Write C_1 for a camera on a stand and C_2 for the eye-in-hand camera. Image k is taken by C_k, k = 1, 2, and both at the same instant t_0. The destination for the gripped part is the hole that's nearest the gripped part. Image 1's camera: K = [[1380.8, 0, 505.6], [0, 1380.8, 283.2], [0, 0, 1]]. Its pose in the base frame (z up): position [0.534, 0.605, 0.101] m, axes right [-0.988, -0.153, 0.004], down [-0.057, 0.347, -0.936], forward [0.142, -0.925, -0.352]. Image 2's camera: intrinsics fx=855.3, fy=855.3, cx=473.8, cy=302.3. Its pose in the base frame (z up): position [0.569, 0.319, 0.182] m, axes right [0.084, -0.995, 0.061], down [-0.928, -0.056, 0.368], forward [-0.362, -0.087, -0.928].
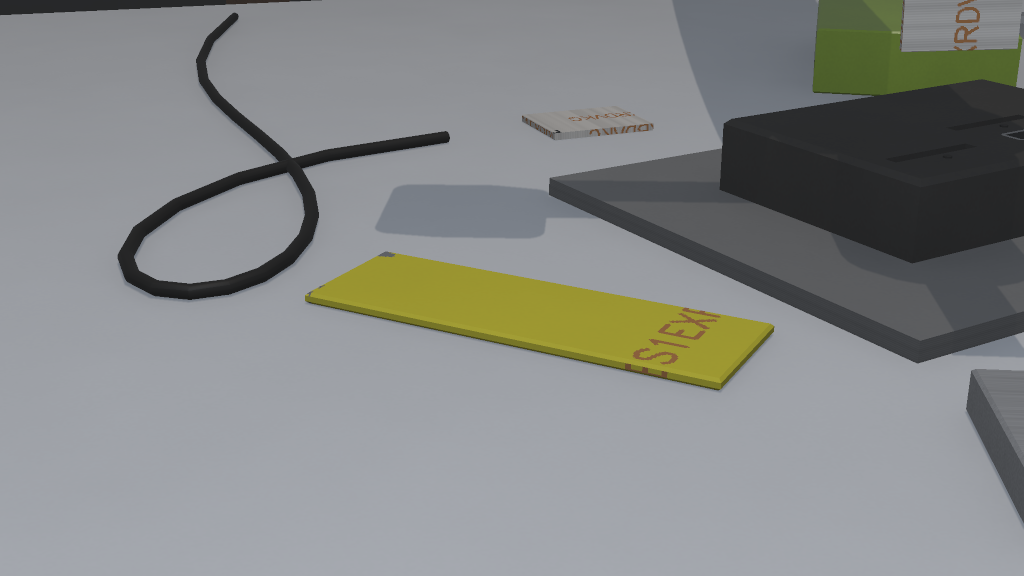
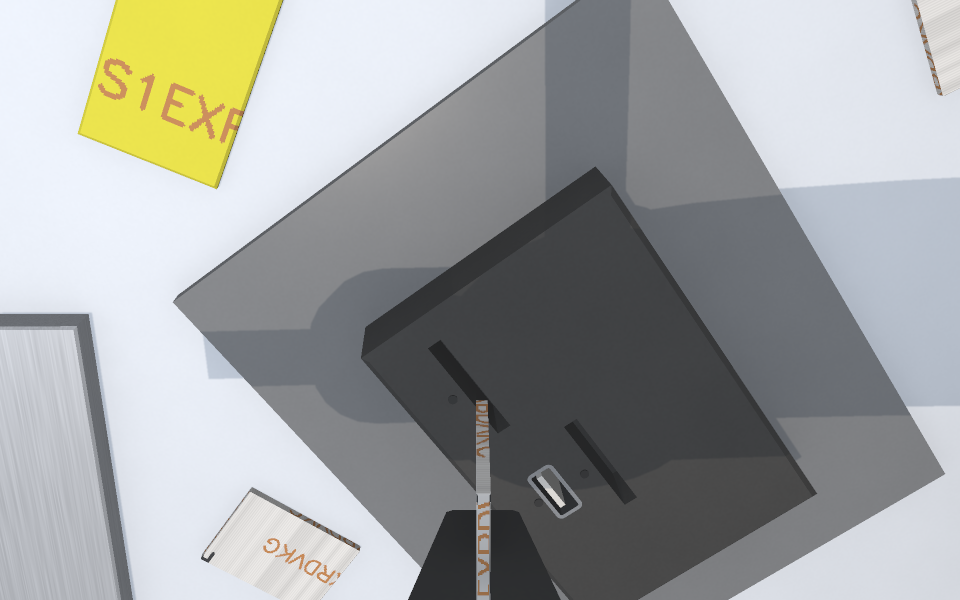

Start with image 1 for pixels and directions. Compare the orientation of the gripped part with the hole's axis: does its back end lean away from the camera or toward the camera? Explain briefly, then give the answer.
If it were straight, the gripped part would be seen about 80° from end-on
It's seen about 76° from end-on
Its back end leans 80 - 76 = 4° toward the camera, so its leading end points away from the camera
Answer: Toward

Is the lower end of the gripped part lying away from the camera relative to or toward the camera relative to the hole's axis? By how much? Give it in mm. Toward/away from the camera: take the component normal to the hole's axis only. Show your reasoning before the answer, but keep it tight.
Image 1: leading end at (958, 49), hole at (931, 152)
Image 2: leading end at (481, 458), hole at (470, 387)
Let g be the gap along the axis, d the offset away from image 1's camera, and s the offset to the right in image 1
s ≈ 2.9 mm
In image 1 it looks 22.1 mm out along the axis: 0.97 g + 0.25 d = 22.1
In image 2 it looks 0.6 mm across the axis (right is positive): 0.94 d - 0.34 s = 0.6
Solving: g = 22.3 mm, d = 1.7 mm
Answer: Away, 1.7 mm

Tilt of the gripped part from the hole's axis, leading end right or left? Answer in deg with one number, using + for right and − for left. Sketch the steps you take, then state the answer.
Leading end at (958, 49)
10 mm back along its center line: (962, 2)
If it were straight, that would be at (963, 2)
The difference has a component of 1.5 px left
At about 5.0 px/mm, that's 1.5 / 5.0 = 0.3 mm
Its back end leans asin(0.3 / 10) = 2° that way, so its leading end points right
Answer: 2

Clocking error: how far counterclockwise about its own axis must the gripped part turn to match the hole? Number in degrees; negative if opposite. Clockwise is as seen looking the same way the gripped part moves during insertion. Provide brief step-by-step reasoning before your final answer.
Across its leading end, its midline runs from (900, 51) to (1016, 48)
Matched to the hole, that would run from (917, 59) to (996, 40)
So it's rolled about 36° clockwise
Answer: 36
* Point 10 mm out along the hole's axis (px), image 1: (936, 107)
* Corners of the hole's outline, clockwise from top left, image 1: (884, 158), (965, 143), (977, 146), (895, 162)
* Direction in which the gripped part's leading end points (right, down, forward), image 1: [0.05, 0.91, 0.40]
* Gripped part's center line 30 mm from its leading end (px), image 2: (483, 555)
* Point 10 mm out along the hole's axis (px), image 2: (472, 410)
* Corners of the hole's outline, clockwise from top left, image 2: (427, 348), (440, 339), (510, 425), (497, 433)
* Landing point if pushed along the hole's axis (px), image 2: (474, 401)
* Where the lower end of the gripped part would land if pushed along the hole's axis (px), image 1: (945, 152)
